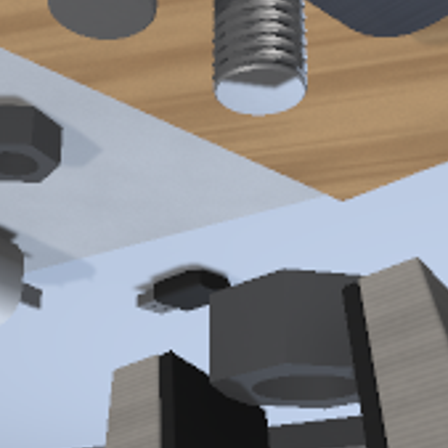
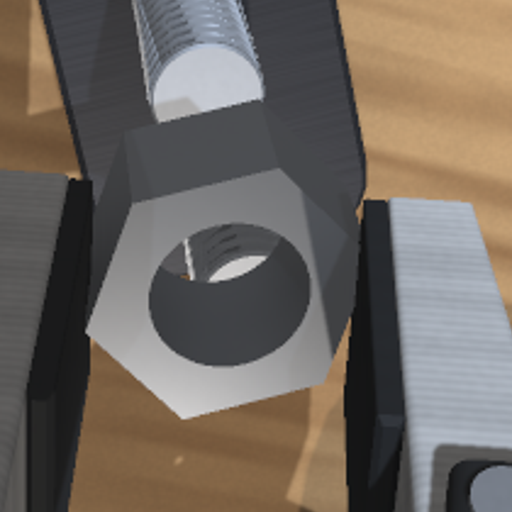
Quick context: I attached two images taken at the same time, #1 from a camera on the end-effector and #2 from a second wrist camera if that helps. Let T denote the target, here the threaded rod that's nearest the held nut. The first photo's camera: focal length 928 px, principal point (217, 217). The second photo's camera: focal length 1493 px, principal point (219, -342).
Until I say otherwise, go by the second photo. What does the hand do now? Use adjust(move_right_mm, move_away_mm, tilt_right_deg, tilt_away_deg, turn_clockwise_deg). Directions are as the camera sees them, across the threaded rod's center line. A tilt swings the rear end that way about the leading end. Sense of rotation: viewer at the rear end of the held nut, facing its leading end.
adjust(1.7, 4.8, 0, 0, 0)
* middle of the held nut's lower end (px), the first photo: (304, 299)
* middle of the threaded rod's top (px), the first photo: (260, 92)
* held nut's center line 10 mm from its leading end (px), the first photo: (307, 386)
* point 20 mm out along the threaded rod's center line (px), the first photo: (263, 243)
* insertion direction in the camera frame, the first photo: [0.00, -0.92, 0.40]
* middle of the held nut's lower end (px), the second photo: (213, 215)
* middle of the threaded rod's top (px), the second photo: (207, 97)
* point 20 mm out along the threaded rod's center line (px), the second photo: (234, 216)
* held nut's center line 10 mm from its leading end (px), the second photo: (230, 294)
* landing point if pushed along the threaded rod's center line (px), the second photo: (181, 58)
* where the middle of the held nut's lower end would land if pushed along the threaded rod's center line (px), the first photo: (296, 101)
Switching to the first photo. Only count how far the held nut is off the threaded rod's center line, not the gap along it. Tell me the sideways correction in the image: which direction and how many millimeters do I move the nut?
Left, 4.5 mm
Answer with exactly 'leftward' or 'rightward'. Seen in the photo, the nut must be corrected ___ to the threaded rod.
leftward
